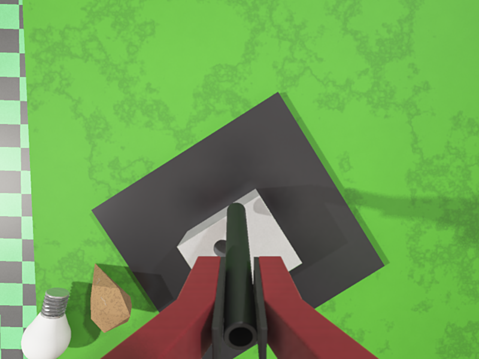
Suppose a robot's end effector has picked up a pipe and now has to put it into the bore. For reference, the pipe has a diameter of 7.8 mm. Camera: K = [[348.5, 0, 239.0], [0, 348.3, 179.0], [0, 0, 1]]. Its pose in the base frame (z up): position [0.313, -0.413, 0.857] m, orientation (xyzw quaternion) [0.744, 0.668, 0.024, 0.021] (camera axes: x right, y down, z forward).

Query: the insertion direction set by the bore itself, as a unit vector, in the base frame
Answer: [0.00, 0.00, -1.00]
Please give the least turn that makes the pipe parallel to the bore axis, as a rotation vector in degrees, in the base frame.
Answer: [-1, -14, 0]
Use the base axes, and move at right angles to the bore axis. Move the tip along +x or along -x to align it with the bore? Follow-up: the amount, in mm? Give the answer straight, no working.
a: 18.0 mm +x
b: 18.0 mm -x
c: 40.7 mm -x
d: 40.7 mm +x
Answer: a
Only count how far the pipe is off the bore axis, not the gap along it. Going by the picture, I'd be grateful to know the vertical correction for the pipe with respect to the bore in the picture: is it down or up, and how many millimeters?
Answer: Down, 18.8 mm
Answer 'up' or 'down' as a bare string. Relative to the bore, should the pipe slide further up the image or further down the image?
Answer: down
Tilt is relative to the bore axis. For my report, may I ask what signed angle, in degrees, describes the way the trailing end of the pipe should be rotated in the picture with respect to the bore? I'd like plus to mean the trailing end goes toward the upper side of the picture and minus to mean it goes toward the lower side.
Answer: +14°
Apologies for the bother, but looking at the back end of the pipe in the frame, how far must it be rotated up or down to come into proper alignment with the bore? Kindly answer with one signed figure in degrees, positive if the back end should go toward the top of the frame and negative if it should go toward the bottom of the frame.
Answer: +14°
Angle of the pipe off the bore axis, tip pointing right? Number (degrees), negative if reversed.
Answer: -1
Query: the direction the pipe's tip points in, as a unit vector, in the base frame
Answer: [-0.25, 0.01, -0.97]
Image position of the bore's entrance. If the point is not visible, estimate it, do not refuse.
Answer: (222, 248)
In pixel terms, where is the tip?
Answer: (236, 211)
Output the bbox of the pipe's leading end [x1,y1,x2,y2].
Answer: [226, 202, 245, 219]
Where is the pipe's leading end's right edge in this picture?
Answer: (245, 211)
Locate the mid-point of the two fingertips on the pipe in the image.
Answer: (239, 272)
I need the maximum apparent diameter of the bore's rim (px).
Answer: 18 px
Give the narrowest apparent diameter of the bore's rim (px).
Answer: 18 px
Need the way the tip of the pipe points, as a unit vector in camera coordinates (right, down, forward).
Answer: [-0.02, -0.31, 0.95]
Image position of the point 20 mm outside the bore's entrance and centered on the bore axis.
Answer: (220, 261)
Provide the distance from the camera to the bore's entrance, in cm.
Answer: 16.0 cm
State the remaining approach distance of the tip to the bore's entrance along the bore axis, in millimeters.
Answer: 12.2 mm
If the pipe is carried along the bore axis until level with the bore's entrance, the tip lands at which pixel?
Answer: (236, 207)
